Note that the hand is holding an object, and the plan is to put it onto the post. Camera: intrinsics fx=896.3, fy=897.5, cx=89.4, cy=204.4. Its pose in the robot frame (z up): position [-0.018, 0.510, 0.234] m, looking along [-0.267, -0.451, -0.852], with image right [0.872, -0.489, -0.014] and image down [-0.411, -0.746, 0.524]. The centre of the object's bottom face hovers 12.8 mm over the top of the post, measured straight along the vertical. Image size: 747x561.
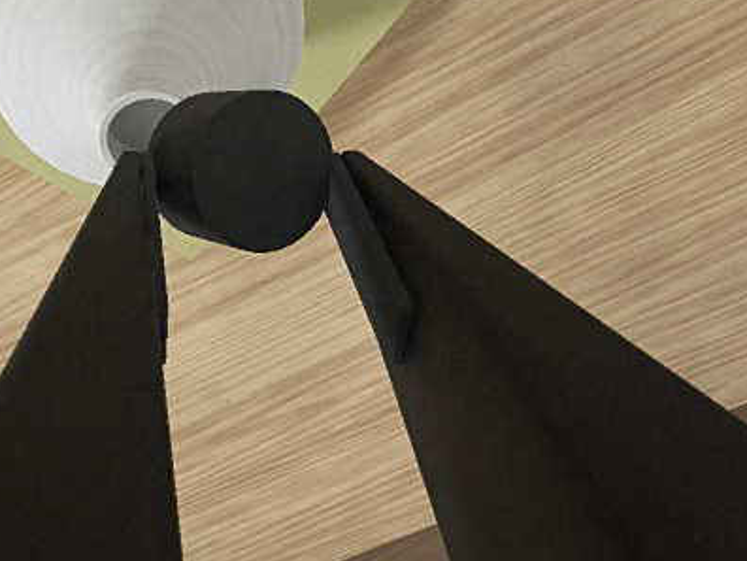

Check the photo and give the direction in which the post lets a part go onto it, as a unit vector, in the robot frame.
[0.00, 0.00, -1.00]

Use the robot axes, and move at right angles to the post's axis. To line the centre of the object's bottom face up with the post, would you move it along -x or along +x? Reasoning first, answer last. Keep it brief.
Move right ≈ -8.5 mm, along [0.95, -0.32, 0.00]
Move farther from the camera ≈ 0.8 mm, along [-0.32, -0.95, 0.00]
x: -8.5 × 0.95 + 0.8 × -0.32 = -8.3 mm
Final answer: -x

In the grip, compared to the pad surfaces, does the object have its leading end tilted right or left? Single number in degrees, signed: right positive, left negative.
-22

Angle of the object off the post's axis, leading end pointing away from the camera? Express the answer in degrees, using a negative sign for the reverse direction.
22

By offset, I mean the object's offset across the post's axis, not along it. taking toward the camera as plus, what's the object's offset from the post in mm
+0.8 mm

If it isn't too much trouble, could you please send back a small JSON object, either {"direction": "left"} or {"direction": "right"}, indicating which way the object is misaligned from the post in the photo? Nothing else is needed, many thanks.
{"direction": "right"}

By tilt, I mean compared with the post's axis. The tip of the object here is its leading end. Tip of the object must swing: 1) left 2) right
2

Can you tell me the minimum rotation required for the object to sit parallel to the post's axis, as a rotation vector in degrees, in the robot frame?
[11, -32, 0]

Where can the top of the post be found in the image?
[149, 138]

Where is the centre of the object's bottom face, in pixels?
[210, 165]

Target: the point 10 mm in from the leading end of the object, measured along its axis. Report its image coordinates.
[247, 169]

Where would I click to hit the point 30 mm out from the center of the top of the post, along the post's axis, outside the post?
[159, 245]

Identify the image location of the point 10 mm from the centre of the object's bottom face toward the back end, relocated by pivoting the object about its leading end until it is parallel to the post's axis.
[218, 201]

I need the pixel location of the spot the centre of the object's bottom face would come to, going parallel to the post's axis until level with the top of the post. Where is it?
[202, 125]
